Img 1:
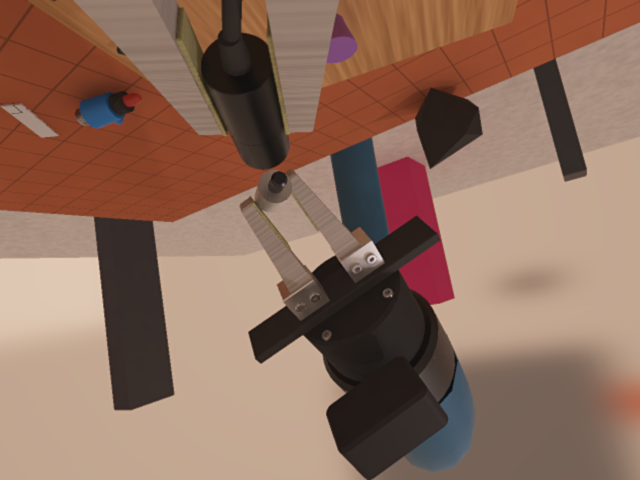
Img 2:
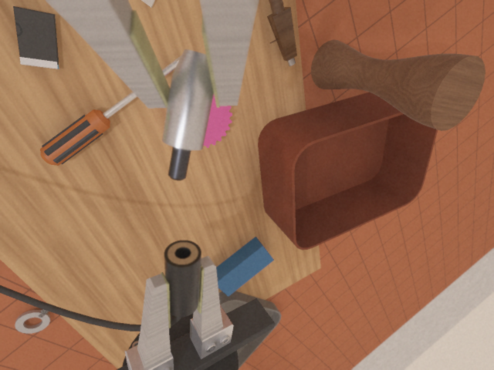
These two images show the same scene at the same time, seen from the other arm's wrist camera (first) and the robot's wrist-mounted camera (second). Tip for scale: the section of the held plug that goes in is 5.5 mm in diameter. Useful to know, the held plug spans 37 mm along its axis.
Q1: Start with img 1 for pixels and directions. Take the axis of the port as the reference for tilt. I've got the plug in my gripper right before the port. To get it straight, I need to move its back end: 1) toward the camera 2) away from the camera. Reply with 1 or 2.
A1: 1

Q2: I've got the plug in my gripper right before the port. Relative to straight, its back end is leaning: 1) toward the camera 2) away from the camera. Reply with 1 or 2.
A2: 2

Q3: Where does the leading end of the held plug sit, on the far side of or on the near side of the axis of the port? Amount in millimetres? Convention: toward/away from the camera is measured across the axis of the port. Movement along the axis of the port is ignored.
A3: Far side, 3.9 mm

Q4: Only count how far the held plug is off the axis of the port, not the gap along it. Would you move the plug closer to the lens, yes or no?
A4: Yes

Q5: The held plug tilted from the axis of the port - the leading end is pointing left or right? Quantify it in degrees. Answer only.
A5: Right, 11°

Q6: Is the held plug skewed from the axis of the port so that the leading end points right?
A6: Yes

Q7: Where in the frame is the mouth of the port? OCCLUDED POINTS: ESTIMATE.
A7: (263, 145)

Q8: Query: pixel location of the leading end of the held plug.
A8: (279, 178)

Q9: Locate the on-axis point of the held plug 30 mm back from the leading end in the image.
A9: (269, 197)

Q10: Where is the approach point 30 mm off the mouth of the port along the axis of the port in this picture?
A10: (278, 191)

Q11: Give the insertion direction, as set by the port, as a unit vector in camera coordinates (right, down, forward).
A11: [-0.01, -0.24, -0.97]

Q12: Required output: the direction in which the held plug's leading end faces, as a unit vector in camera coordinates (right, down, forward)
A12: [0.24, -0.08, -0.97]

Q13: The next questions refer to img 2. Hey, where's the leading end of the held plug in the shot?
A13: (176, 178)

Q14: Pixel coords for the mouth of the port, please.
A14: (182, 252)

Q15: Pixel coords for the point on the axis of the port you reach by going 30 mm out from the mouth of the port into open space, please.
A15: (183, 183)

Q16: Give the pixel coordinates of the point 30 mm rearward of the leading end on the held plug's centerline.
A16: (194, 78)

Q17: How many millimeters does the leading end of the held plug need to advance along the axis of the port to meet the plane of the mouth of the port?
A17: 29.5 mm

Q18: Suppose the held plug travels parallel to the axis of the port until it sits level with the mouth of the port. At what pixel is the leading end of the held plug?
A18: (177, 245)

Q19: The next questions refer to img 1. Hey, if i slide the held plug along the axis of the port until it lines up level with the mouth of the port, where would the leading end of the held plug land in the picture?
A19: (265, 130)

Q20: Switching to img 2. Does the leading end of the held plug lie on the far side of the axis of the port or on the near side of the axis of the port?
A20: Far side
